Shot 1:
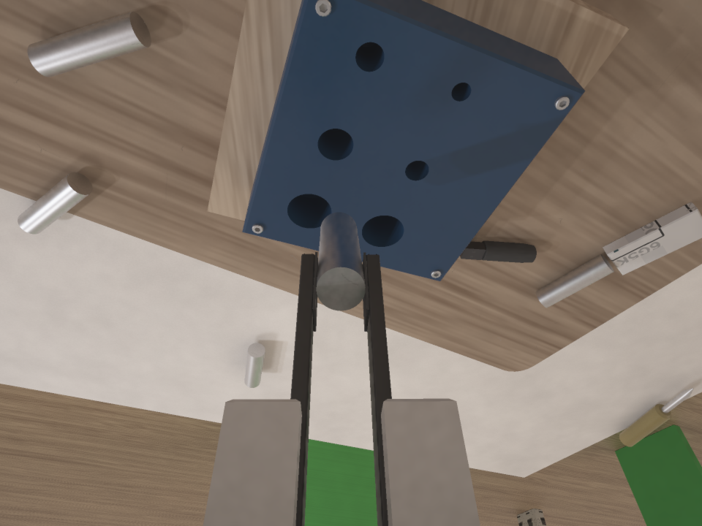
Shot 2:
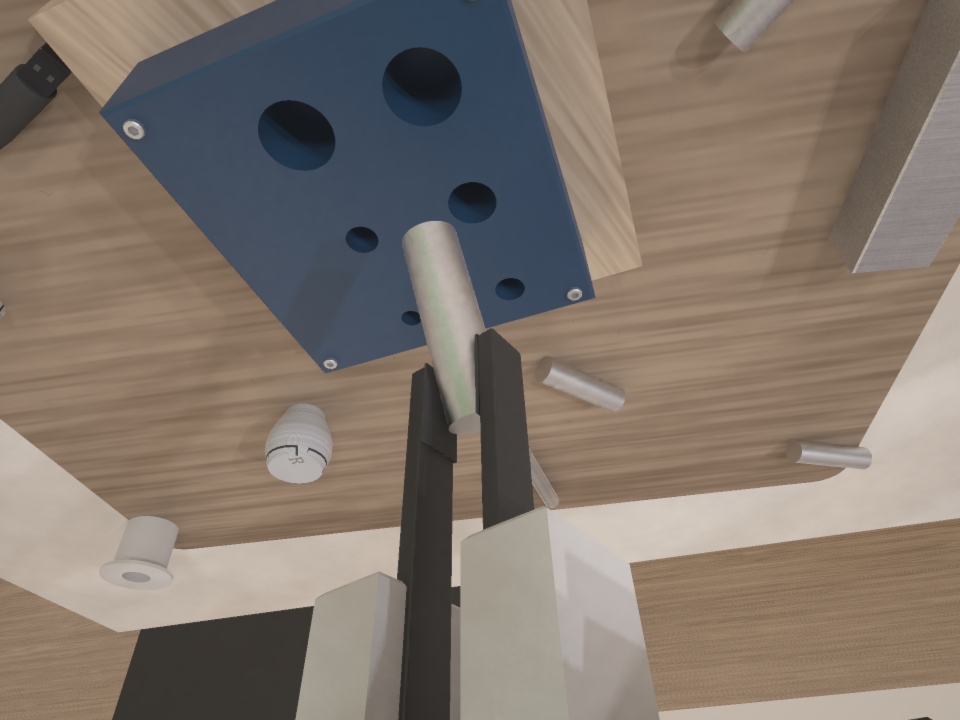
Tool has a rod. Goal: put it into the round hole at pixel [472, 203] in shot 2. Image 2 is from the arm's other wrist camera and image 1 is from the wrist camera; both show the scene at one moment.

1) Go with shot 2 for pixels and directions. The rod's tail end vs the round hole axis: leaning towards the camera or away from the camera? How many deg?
Away, 17°
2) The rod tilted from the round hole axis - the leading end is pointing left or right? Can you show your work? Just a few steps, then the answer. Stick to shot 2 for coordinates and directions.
Leading end at (429, 239)
30 mm back along its center line: (463, 363)
If it were straight, that would be at (426, 341)
The difference has a component of 36.8 px right
At about 5.38 px/mm, that's 36.8 / 5.38 = 6.8 mm
Its tail end leans asin(6.8 / 30) = 13° that way, so its leading end points left
Answer: Left
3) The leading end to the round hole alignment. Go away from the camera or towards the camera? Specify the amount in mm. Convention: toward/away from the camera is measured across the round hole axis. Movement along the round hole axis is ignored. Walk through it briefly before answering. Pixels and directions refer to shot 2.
Shot 2: leading end at (429, 239), round hole at (472, 203)
Shot 1: leading end at (338, 229), round hole at (335, 144)
Let g be the gap along the axis, d the offset away from shot 2's camera, and s the offset to the right in shot 2
s ≈ -10.1 mm
In shot 2 it looks 6.9 mm out along the axis: 0.56 g + 0.83 d + 0.05 s = 6.9
In shot 1 it looks 26.7 mm out along the axis: 0.51 g - 0.66 d - 0.55 s = 26.7
Solving: g = 28.3 mm, d = -10.2 mm
Answer: Away, 10.2 mm
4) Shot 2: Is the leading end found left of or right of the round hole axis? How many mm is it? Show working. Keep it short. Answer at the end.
Leading end at (429, 239), round hole at (472, 203)
Gap along the axis ≈ 28.2 mm
Pushed straight in, it lands at (431, 167)
Its miss has a component of 40.5 px left
Scale that way ≈ 4.01 px/mm
Offset = 40.5 / 4.01 = 10.1 mm
Answer: Left, 10.1 mm
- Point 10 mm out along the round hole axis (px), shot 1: (335, 160)
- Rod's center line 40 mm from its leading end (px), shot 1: (340, 285)
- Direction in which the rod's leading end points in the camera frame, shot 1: [-0.04, -0.41, 0.91]
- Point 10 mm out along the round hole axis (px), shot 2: (473, 226)
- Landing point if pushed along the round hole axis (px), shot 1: (338, 179)
